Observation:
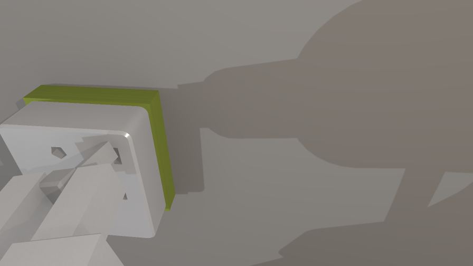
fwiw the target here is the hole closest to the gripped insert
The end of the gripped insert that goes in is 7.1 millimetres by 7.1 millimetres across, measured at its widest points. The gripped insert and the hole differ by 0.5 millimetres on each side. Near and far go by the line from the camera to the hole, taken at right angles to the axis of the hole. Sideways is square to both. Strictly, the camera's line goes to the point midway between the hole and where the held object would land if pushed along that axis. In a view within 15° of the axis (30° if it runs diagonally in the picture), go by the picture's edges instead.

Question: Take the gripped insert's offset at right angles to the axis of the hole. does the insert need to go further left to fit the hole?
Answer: no
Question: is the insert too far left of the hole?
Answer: yes
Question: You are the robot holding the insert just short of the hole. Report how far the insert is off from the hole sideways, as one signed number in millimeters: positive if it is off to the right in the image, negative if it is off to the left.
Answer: -2.2 mm
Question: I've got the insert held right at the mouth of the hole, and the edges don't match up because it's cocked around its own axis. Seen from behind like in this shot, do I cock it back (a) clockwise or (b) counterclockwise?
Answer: a
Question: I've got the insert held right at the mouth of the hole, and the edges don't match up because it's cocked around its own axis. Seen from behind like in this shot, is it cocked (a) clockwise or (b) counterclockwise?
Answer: b
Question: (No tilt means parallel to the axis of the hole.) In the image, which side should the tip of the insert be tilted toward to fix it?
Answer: Left
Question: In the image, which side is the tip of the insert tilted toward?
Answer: Right
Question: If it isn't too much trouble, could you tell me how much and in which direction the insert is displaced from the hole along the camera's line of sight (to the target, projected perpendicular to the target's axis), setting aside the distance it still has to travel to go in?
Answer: 2.7 mm toward the camera
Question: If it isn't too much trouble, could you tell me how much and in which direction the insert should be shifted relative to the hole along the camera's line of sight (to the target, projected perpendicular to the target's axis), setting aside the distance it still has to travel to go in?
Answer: 2.7 mm away from the camera
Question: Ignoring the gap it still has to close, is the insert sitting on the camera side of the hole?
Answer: Yes
